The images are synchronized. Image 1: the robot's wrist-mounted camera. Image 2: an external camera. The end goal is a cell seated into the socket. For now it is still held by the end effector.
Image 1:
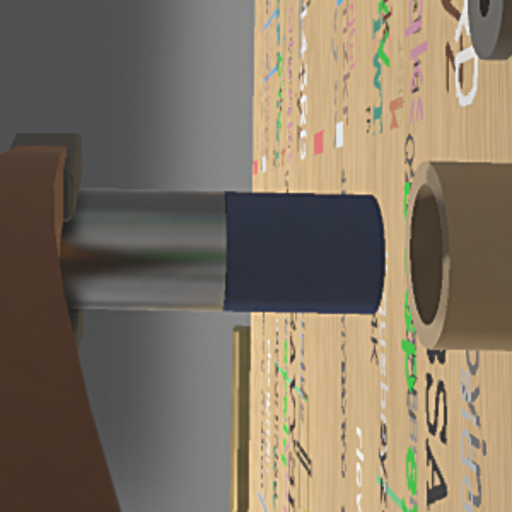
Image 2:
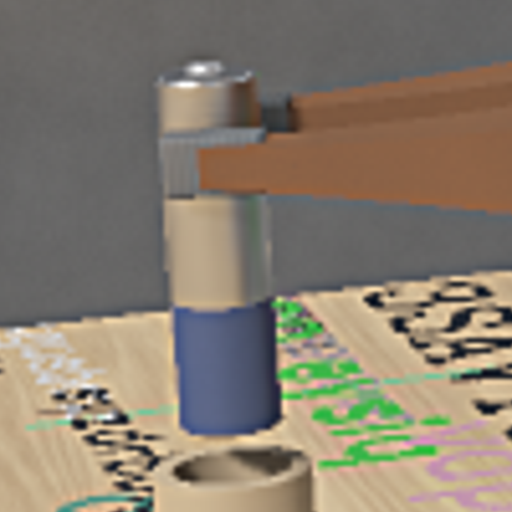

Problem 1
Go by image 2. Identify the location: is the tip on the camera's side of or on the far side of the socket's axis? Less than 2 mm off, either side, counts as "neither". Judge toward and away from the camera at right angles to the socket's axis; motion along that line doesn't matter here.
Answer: neither
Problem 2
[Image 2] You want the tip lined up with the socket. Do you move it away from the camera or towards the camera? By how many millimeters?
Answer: 0 mm
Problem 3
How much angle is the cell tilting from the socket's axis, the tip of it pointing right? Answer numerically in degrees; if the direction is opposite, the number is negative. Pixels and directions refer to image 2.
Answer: 0.0
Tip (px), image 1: (375, 254)
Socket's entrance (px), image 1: (425, 253)
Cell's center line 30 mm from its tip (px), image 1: (127, 248)
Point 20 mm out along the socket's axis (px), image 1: (261, 249)
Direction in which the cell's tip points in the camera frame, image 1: [1.00, 0.02, 0.01]
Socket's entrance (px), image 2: (232, 467)
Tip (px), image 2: (231, 424)
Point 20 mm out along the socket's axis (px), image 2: (221, 329)
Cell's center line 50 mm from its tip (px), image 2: (204, 73)
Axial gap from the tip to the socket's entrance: 6 mm
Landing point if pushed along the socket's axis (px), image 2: (235, 467)
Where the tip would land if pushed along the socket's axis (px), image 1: (426, 255)
